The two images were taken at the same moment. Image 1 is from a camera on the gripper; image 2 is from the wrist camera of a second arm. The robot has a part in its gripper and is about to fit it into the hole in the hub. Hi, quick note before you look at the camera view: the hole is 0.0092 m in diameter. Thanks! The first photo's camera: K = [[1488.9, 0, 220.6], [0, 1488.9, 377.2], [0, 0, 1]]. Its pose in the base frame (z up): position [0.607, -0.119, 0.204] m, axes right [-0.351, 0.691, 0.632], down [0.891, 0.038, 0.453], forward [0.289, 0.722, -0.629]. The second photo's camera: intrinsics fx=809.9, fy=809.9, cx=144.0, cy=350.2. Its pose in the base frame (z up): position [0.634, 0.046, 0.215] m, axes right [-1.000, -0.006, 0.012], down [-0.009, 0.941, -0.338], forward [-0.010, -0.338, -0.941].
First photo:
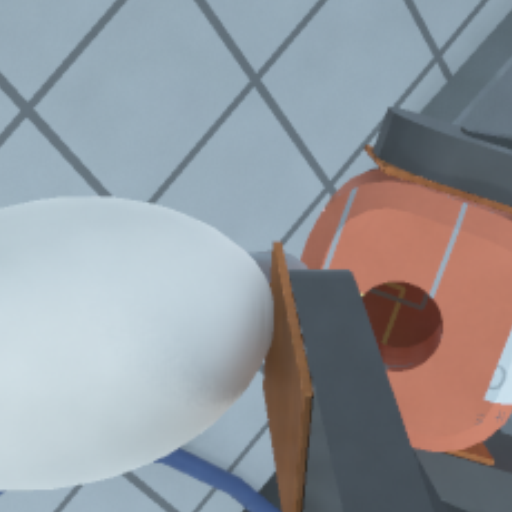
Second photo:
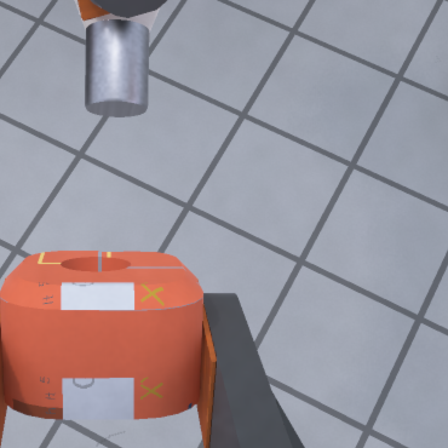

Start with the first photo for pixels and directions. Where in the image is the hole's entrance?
(396, 326)

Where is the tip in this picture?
(274, 300)

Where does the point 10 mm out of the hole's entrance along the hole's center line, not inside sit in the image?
(391, 349)

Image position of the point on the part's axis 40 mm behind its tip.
(36, 347)

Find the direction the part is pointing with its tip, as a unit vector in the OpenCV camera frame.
[0.41, -0.12, 0.90]

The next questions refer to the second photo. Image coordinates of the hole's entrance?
(95, 263)

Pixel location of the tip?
(116, 109)

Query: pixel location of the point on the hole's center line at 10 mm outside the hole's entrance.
(95, 186)

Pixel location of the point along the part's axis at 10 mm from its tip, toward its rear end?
(117, 35)

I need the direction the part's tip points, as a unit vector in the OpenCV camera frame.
[-0.02, 1.00, 0.03]

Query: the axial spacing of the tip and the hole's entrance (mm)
19 mm

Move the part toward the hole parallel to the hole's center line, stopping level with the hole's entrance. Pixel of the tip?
(116, 247)

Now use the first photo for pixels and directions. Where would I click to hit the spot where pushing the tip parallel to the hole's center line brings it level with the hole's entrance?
(298, 262)

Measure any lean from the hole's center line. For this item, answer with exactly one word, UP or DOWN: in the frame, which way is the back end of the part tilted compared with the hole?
UP

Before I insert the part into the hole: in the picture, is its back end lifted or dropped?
Lifted

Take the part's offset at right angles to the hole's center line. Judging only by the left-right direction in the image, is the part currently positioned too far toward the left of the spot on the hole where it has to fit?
Yes

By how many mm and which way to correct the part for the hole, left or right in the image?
10 mm right

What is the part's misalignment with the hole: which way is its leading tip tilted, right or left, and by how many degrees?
Right, 15.1 degrees

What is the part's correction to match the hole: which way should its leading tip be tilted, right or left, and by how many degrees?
Left, 15.1 degrees

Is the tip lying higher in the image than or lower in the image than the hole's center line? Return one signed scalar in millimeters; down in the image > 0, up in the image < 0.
-6
